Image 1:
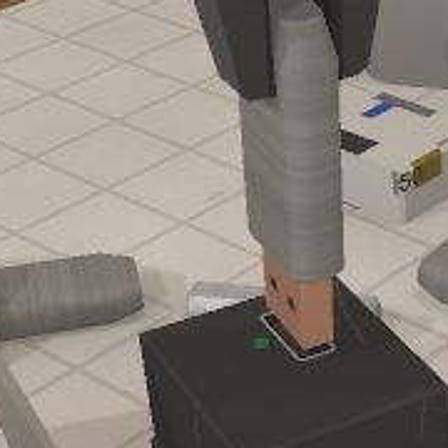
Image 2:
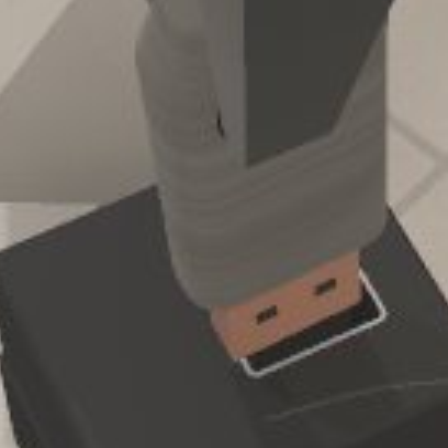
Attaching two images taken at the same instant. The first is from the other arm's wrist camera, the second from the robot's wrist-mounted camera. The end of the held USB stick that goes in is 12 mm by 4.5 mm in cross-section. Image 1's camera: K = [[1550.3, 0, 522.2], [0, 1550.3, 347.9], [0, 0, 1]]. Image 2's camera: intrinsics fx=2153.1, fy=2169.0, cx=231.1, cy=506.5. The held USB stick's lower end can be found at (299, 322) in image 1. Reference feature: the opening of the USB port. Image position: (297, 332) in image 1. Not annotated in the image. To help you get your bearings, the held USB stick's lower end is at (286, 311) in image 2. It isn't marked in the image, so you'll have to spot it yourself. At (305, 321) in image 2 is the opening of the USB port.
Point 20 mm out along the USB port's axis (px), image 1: (285, 205)
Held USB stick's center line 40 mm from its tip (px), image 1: (285, 55)
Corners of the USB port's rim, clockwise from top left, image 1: (261, 317), (293, 306), (333, 348), (300, 359)
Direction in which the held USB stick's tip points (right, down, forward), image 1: [-0.05, 0.79, 0.61]
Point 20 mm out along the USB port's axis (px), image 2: (313, 194)
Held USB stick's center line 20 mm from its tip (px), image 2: (275, 188)
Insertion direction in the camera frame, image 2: [0.00, 0.41, 0.91]
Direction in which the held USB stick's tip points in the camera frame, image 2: [0.06, 0.38, 0.92]
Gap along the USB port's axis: 3 mm
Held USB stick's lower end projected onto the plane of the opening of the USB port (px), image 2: (285, 327)
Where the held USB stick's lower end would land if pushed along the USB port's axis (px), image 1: (300, 339)
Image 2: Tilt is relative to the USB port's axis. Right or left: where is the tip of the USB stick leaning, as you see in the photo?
right
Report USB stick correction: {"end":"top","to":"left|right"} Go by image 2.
{"end":"top","to":"right"}
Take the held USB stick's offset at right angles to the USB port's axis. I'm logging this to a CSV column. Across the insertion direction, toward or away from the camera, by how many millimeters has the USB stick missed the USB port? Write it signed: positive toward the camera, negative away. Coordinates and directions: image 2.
1
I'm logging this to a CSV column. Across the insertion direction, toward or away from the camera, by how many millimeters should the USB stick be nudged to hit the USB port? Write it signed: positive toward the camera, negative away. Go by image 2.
-1
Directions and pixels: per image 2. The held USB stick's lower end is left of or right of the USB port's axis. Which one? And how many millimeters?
Left, 2 mm
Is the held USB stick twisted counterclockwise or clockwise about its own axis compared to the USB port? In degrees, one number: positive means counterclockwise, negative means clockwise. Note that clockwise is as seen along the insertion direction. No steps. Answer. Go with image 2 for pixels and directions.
0
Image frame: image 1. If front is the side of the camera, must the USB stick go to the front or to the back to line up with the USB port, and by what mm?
To the back, 2 mm.
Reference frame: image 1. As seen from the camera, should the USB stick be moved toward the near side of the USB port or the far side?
far
